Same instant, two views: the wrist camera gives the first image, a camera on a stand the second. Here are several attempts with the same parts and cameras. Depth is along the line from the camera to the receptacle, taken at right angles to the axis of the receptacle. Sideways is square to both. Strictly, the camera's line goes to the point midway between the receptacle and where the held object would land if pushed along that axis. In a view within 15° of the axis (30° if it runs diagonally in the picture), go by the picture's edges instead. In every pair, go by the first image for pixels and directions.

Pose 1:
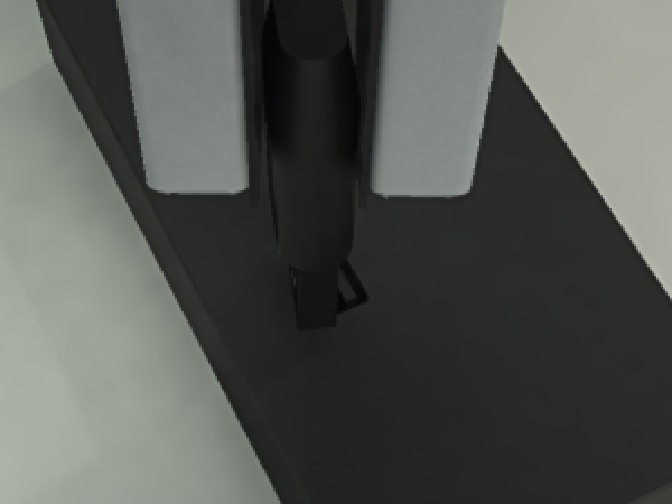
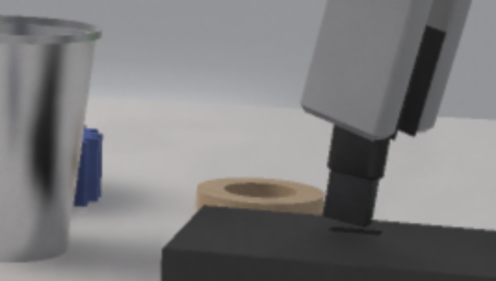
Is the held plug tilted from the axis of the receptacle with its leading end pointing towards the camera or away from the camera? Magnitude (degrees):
4.2° towards
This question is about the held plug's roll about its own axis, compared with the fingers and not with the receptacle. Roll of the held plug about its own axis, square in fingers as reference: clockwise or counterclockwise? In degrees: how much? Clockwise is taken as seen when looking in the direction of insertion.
7.7° counterclockwise
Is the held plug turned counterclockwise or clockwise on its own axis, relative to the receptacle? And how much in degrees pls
19.3° clockwise
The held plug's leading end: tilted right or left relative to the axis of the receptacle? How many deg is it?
2.2° right
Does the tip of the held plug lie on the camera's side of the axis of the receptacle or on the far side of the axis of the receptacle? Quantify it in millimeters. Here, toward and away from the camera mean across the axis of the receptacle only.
3.9 mm to the camera's side
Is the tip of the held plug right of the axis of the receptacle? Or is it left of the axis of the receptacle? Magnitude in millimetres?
1.7 mm left

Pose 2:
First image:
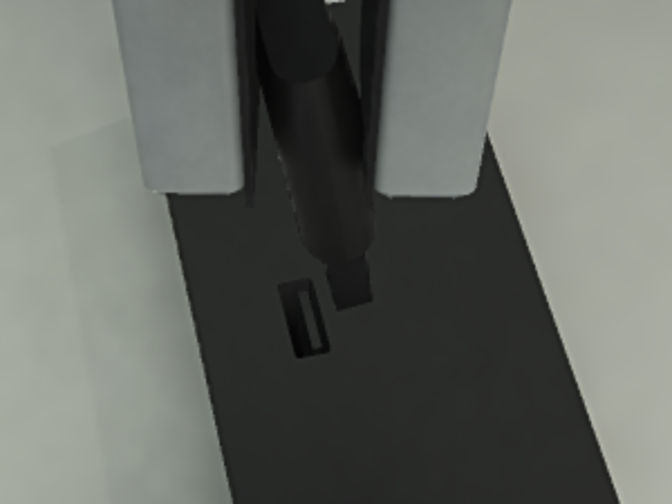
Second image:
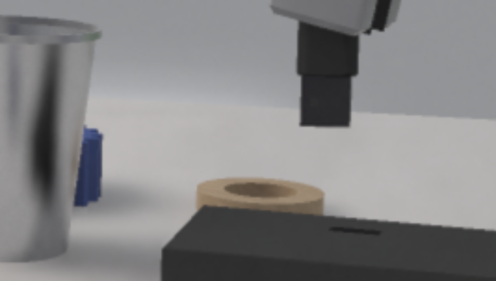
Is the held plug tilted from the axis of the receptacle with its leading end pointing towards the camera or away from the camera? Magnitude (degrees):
5.5° away
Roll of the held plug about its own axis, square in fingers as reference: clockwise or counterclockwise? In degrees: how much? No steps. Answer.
14.1° counterclockwise
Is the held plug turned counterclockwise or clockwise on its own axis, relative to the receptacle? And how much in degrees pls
0.3° counterclockwise
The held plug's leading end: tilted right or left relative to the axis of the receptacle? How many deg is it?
8.1° right
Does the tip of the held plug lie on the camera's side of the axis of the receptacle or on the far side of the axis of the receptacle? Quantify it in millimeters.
8.3 mm to the camera's side
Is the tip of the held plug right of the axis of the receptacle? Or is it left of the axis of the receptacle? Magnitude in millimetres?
4.8 mm right

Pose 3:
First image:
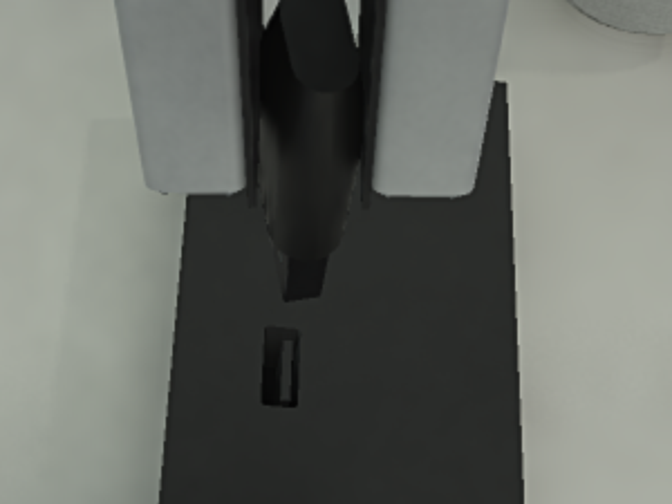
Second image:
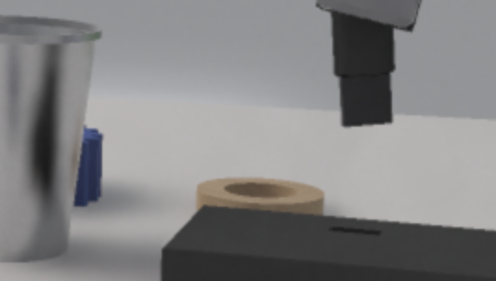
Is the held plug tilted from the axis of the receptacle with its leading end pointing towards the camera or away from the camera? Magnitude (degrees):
8.3° away
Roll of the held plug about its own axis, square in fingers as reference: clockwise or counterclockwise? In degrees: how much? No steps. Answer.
12.5° counterclockwise
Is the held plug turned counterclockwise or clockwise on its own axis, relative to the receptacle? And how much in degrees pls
14.6° counterclockwise
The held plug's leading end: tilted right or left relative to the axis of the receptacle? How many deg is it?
2.2° right
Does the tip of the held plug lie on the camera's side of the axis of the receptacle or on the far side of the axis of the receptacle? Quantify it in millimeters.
0.2 mm to the far side
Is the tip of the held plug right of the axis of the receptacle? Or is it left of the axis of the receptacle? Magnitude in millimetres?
1.8 mm left

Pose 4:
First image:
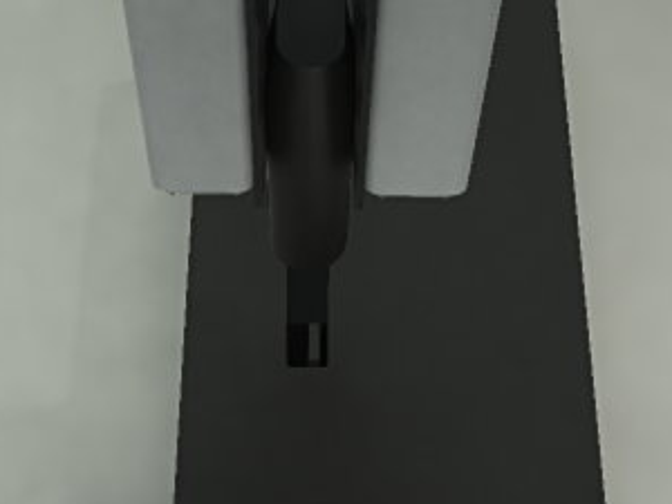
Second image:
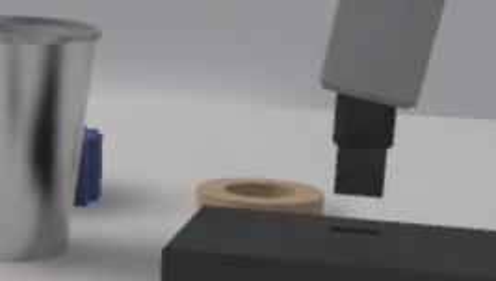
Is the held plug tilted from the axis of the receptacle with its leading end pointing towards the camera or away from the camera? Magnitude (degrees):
0.0°
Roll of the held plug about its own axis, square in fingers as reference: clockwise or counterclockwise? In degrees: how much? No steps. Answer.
0.0°
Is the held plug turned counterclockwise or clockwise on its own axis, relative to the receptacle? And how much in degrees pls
0.0°
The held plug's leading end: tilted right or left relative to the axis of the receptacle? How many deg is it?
0.0°
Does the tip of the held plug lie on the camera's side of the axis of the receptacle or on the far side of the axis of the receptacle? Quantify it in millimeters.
0.0 mm
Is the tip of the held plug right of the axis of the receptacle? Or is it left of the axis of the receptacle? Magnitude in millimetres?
0.0 mm

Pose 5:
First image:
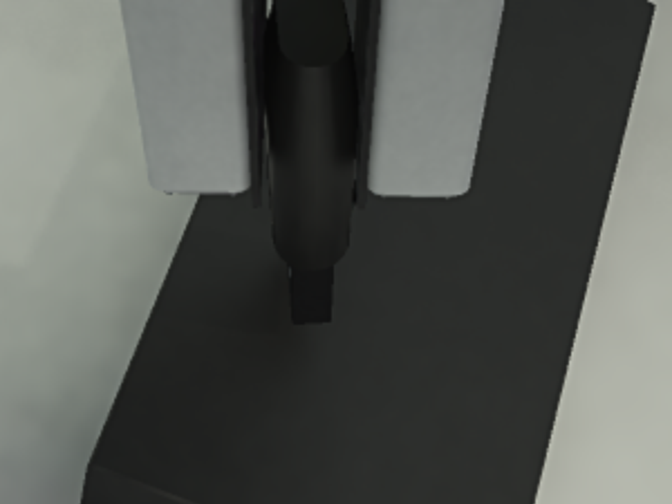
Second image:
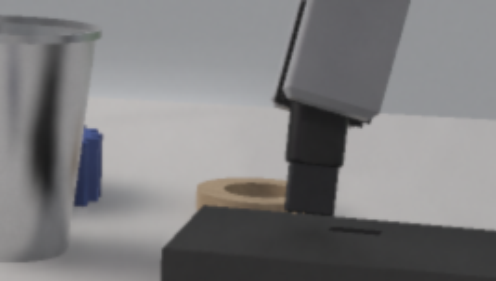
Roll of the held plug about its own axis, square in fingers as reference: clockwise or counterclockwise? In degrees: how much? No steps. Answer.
5.1° counterclockwise
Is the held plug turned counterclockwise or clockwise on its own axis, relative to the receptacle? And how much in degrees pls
21.4° counterclockwise
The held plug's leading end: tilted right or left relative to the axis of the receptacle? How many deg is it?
15.5° right
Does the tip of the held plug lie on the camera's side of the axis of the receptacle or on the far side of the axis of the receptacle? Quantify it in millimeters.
11.8 mm to the camera's side
